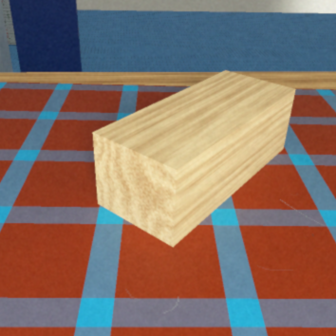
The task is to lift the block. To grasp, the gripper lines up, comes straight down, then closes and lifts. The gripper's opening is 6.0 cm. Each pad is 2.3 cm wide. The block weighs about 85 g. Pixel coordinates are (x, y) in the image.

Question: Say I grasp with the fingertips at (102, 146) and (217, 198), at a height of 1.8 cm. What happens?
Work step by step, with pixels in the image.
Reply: Way in: clear.
The fingers overlap it by 1.7 cm from their tips.
Width at the pads: 4.0 cm
Once gripped, the pads press on it head-on.
Weight: about 85 g
Center of mass: (204, 142), 3.5 cm horizontally from the middle of where it's gripped
The pads can hold that.
Answer: It's held firmly, and lifts cleanly.
